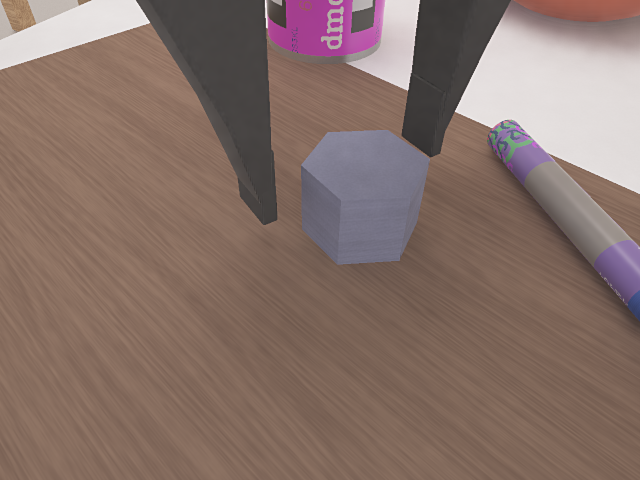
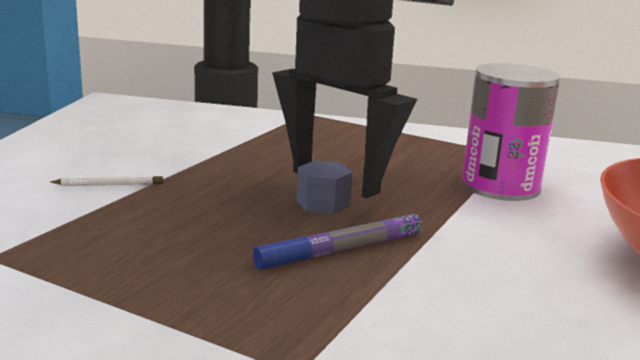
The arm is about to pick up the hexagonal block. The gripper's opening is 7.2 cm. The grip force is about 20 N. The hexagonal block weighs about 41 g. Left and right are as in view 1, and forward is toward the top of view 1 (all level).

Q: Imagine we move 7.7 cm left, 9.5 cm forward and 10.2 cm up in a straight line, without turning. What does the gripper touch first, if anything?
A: Nothing
